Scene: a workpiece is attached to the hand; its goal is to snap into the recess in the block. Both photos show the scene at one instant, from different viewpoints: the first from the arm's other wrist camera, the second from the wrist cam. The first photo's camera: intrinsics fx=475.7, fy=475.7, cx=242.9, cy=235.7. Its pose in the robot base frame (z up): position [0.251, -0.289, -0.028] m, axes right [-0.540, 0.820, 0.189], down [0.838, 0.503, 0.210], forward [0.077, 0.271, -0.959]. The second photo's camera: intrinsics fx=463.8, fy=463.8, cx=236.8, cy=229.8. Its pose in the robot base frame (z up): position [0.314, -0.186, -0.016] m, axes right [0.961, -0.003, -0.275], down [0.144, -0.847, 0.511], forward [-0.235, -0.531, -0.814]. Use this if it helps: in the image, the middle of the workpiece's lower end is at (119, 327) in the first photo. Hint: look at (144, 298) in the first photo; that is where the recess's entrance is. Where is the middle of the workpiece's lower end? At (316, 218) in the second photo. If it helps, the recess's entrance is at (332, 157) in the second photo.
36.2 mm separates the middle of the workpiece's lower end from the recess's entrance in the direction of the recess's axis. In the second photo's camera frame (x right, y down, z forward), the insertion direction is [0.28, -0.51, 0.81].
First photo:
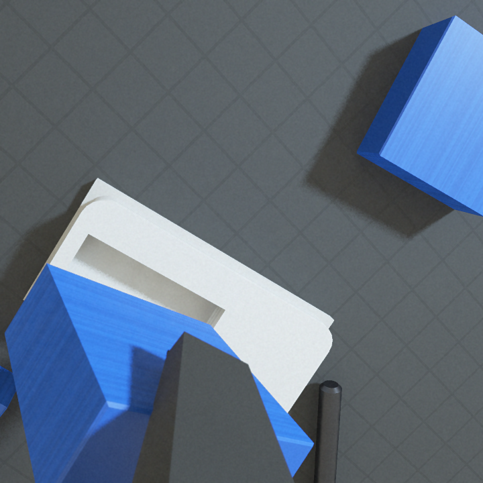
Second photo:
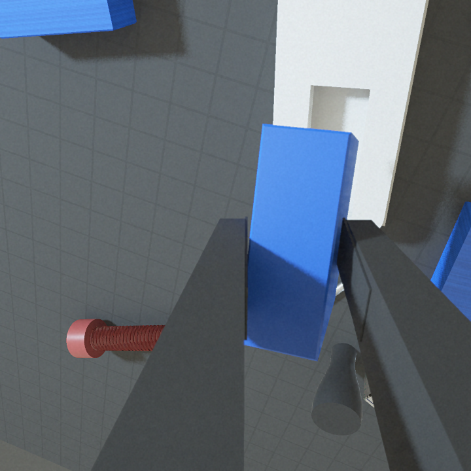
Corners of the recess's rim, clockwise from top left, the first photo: (88, 233), (225, 309), (194, 357), (55, 286)
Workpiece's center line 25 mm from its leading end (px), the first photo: (150, 380)
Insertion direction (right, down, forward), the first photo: [-0.19, -0.21, 0.96]
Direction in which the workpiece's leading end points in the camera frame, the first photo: [-0.50, -0.36, 0.78]
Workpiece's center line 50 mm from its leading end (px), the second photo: (293, 242)
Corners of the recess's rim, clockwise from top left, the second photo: (310, 85), (370, 89), (350, 221), (300, 214)
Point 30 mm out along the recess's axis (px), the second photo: (322, 190)
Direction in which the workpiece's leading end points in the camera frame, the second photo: [0.28, -0.14, 0.95]
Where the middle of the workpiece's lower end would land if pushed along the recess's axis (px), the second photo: (328, 175)
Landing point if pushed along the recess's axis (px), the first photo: (125, 287)
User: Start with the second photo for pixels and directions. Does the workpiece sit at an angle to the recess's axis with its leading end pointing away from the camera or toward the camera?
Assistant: Away
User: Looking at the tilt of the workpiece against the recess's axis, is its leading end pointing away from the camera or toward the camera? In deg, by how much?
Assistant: Away, 22°
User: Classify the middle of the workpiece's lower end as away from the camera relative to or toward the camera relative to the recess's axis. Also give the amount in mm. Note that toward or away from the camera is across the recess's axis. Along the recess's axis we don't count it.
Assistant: Away, 8 mm
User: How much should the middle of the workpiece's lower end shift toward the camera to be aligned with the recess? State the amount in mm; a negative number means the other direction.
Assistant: 8
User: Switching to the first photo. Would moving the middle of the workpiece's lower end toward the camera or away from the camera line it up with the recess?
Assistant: Away
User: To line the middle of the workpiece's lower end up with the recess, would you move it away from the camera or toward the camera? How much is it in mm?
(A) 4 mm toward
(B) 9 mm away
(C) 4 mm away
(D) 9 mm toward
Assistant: C
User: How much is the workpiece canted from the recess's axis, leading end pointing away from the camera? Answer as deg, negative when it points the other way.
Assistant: -9
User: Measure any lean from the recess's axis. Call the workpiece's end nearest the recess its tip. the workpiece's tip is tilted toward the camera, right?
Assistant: yes
